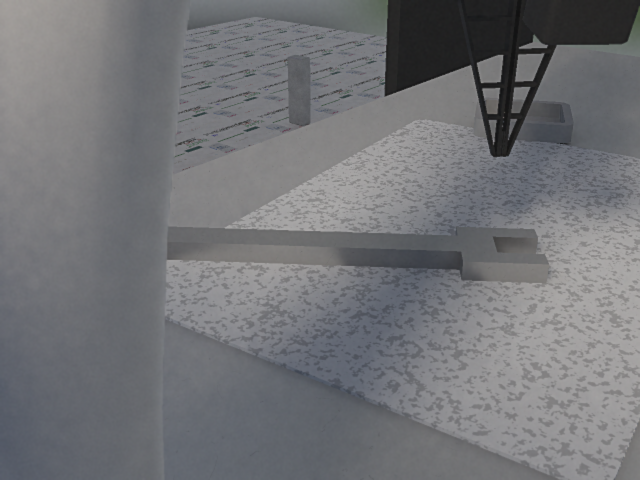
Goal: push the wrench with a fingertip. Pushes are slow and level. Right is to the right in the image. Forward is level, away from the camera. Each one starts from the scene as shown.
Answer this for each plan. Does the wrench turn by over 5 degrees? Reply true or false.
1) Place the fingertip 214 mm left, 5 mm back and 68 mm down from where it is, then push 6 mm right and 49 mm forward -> true
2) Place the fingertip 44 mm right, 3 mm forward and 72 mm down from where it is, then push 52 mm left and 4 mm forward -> false
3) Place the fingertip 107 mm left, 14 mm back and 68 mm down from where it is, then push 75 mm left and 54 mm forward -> true
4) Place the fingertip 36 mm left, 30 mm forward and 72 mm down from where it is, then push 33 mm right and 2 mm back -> false
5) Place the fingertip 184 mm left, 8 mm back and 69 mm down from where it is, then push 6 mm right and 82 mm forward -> true
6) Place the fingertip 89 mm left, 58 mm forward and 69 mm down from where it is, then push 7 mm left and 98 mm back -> true
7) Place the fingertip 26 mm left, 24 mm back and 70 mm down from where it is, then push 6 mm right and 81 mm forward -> true
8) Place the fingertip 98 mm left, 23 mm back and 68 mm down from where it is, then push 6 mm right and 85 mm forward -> true
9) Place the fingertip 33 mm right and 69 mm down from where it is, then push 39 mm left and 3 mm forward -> false
